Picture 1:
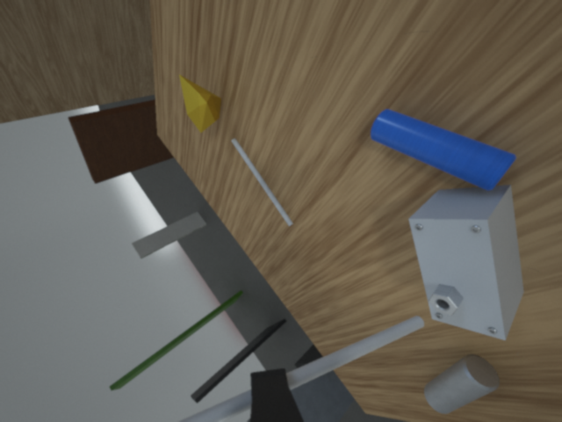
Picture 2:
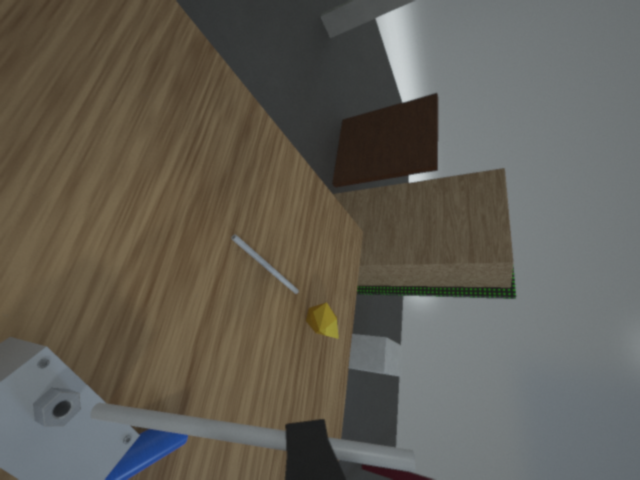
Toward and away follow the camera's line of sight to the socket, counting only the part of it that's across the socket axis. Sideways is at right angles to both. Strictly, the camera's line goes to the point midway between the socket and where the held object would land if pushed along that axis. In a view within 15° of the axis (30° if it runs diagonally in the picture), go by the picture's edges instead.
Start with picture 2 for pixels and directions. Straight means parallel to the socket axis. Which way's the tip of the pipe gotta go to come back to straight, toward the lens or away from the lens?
Away
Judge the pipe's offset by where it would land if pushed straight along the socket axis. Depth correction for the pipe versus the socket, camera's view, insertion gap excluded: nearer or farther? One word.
nearer
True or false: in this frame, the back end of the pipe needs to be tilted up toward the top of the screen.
False
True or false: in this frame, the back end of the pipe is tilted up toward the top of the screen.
True
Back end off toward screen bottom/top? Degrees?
Toward screen top, 10.2°
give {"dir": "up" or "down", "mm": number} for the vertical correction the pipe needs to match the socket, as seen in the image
{"dir": "down", "mm": 4.5}
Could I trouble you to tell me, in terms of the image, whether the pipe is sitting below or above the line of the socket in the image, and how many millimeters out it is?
Above, 4.5 mm
